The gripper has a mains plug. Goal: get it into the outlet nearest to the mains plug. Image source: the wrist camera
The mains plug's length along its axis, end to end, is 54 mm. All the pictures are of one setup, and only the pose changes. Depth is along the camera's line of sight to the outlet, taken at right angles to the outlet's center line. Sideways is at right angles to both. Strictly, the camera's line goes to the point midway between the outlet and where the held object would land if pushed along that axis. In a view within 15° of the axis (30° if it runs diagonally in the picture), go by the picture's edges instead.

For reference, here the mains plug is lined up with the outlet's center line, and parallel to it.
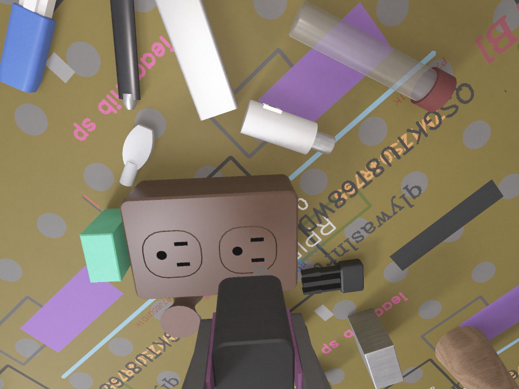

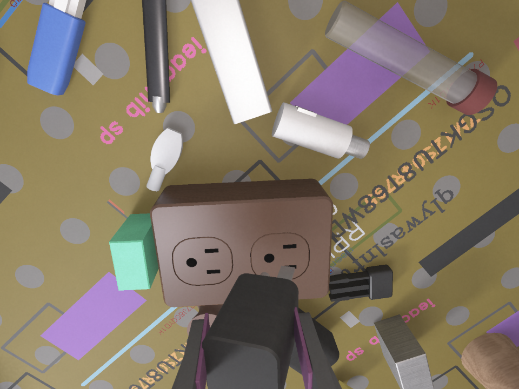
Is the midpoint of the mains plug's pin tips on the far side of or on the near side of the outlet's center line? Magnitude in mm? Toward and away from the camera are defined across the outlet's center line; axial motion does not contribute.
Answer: 3 mm to the near side
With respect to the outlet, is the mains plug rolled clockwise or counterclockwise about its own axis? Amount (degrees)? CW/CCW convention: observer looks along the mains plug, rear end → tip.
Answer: 0°
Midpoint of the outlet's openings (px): (280, 257)
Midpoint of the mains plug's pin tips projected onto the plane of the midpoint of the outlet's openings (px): (273, 253)
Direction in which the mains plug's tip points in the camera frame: [0.27, -0.37, 0.89]

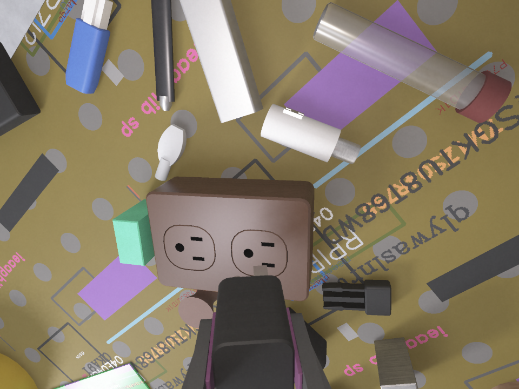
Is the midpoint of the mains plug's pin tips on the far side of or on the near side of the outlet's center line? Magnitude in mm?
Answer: 2 mm to the near side
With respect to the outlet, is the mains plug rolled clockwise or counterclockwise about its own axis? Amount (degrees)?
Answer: 0°
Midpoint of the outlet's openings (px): (258, 254)
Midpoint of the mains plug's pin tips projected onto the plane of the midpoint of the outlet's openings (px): (261, 251)
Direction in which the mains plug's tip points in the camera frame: [-0.06, -0.34, 0.94]
